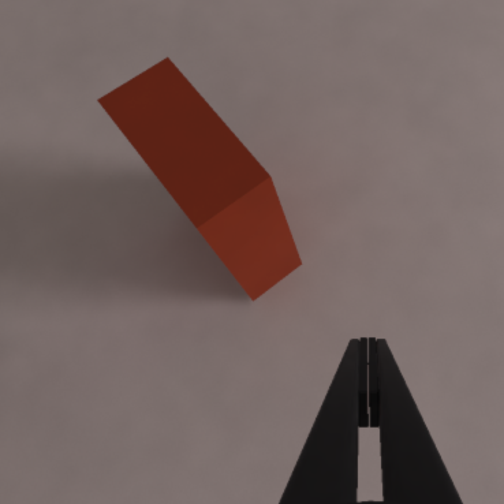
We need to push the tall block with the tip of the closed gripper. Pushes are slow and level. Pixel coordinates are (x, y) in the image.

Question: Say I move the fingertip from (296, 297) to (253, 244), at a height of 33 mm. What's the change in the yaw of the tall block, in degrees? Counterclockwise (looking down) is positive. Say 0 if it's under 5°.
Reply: 0

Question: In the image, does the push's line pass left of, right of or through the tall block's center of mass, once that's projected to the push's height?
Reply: Through it

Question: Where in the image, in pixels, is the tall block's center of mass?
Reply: (216, 195)

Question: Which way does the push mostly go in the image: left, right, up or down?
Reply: up
